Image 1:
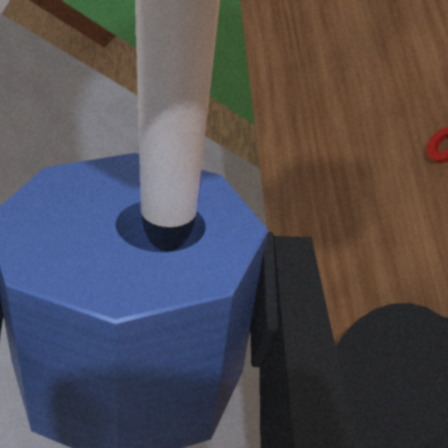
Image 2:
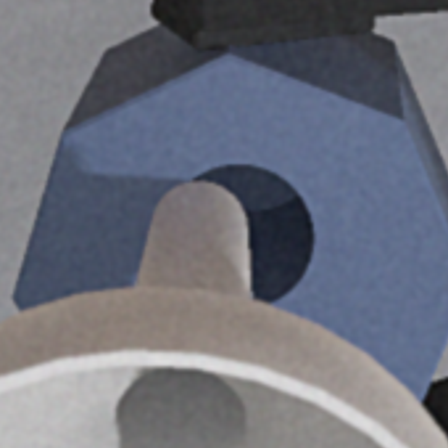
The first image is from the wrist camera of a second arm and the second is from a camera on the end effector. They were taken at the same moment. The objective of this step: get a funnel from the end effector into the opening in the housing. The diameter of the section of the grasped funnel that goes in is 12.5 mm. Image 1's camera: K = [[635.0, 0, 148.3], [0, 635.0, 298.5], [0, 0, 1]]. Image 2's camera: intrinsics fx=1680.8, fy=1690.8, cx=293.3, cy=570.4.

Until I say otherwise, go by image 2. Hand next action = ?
Swing the funnel's rear end 2° left, pivoting on its tip. Move the funnel 4.4 mm right. Then push it straight in.
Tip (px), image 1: (168, 209)
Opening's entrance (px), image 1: (160, 224)
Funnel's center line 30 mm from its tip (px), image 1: (175, 42)
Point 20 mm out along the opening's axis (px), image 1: (165, 117)
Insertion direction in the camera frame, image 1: [-0.02, 0.74, 0.67]
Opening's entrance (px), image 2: (239, 238)
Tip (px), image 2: (199, 228)
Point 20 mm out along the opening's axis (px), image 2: (229, 306)
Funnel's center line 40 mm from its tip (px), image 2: (185, 381)
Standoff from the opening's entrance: 0.4 mm
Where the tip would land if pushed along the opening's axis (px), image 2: (199, 227)
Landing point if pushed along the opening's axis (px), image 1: (168, 211)
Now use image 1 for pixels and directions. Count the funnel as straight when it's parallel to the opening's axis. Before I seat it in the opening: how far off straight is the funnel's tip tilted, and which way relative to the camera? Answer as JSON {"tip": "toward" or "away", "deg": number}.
{"tip": "away", "deg": 2}
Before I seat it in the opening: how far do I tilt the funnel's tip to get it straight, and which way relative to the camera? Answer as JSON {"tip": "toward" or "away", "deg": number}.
{"tip": "toward", "deg": 2}
